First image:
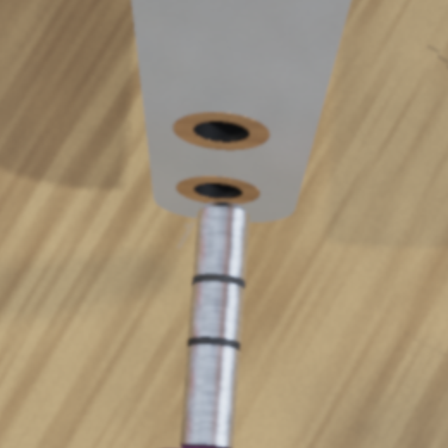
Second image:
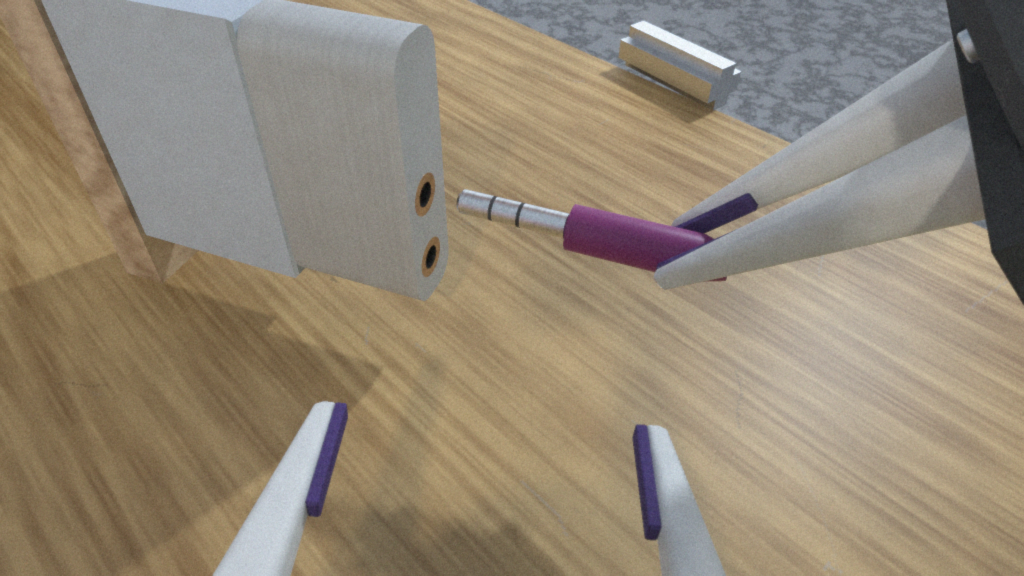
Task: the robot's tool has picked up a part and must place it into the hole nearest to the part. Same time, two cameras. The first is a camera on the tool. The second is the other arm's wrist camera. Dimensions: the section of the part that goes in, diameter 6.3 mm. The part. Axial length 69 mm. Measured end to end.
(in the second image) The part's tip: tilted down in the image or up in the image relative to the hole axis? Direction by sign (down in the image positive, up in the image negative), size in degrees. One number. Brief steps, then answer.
Tip at [459, 200]
50 mm back along its center line: [649, 246]
If it were straight, that would be at [649, 246]
The difference has a component of 0.0 px up in the image
At about 4.17 px/mm, that's 0.0 / 4.17 = 0.0 mm
Its back end leans asin(0.0 / 50) = 0° that way
So: 0

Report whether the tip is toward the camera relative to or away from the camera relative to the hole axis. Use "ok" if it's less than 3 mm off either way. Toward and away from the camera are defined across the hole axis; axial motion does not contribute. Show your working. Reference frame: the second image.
The second image: tip at [459, 200], hole at [425, 194]
The first image: tip at [224, 207], hole at [221, 131]
Let g be the gap along the axis, d the offset away from the second image's camera, and s the offset downward in the second image
s ≈ -0.6 mm
In the second image it looks 9.0 mm out along the axis: 0.92 g + 0.39 d = 9.0
In the first image it looks 1.0 mm across the axis (right is positive): 0.78 d - 0.63 s = 1.0
Solving: g = 9.4 mm, d = 0.8 mm
So: ok

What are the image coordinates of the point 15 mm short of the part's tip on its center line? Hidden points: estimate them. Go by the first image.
[215, 329]

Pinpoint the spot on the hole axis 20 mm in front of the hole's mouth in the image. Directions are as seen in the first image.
[209, 293]

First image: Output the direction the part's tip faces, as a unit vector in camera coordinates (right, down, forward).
[0.07, -0.99, 0.11]

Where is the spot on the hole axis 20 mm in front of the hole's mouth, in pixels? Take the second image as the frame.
[496, 211]

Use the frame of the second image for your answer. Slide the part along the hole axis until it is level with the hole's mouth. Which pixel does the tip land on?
[427, 192]

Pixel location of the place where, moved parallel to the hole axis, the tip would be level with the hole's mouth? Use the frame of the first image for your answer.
[229, 132]

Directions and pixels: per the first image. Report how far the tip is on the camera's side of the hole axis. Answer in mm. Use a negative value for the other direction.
0.0

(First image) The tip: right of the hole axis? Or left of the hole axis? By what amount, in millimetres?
right, 1.0 mm

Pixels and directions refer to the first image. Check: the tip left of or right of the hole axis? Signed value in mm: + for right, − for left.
1.0
